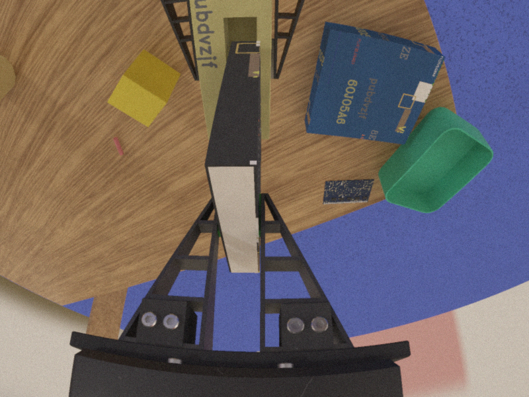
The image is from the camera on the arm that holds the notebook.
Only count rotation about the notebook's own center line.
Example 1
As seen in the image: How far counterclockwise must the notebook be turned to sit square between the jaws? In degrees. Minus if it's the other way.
0
